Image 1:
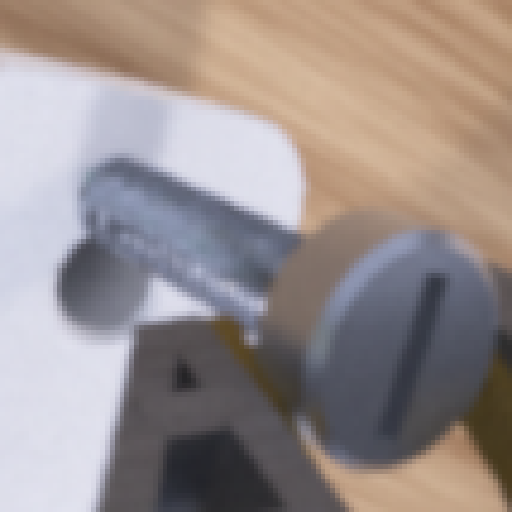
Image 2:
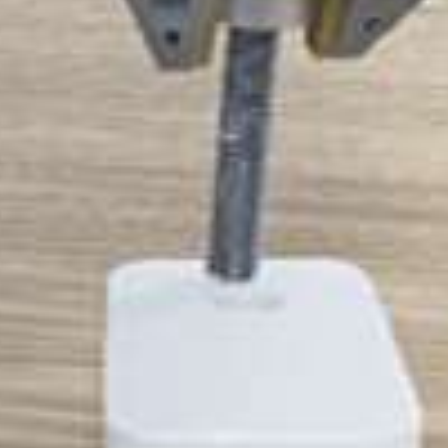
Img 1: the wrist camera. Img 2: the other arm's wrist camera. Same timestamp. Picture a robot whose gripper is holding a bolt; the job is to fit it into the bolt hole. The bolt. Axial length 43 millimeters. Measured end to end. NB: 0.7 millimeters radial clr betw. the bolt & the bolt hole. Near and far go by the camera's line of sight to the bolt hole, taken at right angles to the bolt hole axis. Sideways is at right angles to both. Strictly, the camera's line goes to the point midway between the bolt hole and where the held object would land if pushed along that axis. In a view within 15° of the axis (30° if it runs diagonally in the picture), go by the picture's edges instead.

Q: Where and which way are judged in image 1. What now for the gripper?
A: Tilt the bolt's back end 4° towards the camera, pivoting on its leading end. Shift the bolt 6.5 mm down in the image and 4.2 mm away from the camera. Then slide it straight in.
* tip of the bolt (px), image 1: (115, 198)
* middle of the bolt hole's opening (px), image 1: (108, 284)
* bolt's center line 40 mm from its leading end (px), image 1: (388, 345)
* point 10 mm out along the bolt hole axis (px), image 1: (154, 315)
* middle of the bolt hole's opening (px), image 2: (248, 298)
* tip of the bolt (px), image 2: (231, 274)
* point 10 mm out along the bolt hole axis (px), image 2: (250, 228)
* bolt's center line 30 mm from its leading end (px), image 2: (249, 62)
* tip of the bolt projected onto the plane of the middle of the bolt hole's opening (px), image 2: (230, 280)
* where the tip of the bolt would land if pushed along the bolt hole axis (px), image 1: (111, 196)
